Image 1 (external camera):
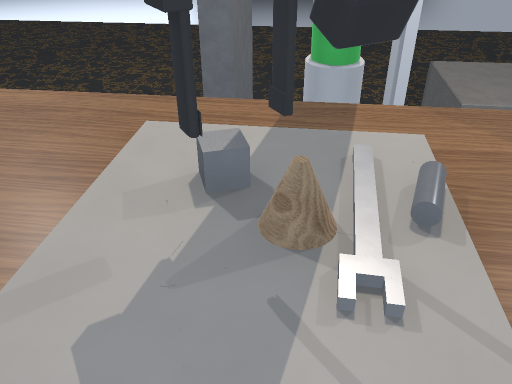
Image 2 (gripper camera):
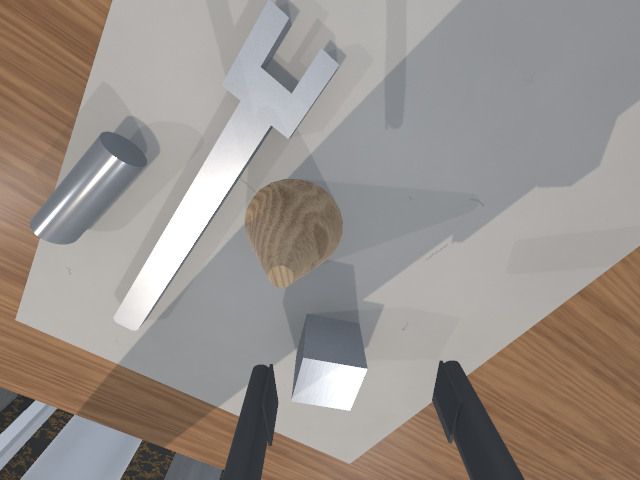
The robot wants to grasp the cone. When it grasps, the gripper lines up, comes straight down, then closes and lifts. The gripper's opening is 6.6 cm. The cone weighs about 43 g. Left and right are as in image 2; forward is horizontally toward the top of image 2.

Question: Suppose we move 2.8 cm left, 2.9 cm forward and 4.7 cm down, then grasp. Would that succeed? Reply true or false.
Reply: true

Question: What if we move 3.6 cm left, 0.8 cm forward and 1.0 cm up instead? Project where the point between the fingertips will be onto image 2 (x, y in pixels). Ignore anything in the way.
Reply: (260, 390)

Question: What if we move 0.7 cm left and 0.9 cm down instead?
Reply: (338, 362)
